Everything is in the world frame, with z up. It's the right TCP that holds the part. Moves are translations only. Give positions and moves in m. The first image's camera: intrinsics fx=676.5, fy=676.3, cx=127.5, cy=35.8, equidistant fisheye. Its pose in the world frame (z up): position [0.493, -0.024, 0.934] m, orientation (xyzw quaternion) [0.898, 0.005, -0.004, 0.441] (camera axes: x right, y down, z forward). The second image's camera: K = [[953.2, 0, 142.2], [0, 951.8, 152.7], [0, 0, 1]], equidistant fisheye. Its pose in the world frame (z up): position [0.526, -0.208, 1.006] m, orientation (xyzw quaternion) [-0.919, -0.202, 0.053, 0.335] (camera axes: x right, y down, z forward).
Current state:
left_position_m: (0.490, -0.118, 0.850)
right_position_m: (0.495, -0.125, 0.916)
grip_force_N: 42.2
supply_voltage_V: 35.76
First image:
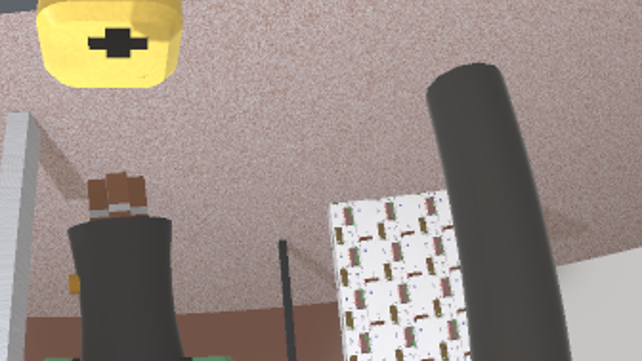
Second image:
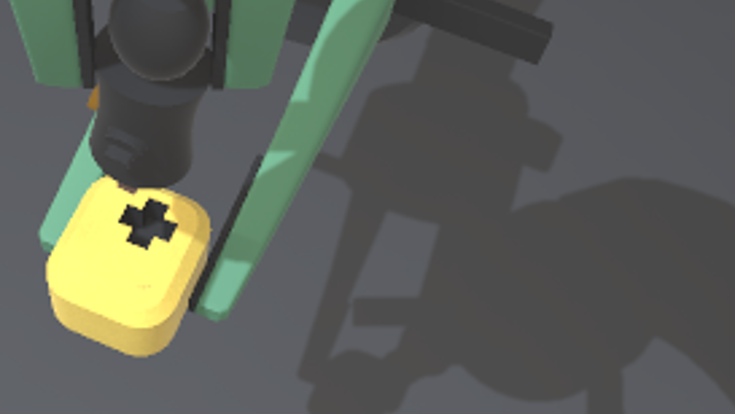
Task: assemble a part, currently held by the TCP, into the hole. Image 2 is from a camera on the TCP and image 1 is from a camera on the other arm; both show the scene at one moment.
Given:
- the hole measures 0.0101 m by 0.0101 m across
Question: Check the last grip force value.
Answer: 42.2 N
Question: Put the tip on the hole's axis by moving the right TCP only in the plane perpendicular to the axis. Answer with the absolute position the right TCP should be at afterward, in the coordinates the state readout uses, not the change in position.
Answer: (0.495, -0.121, 0.916)
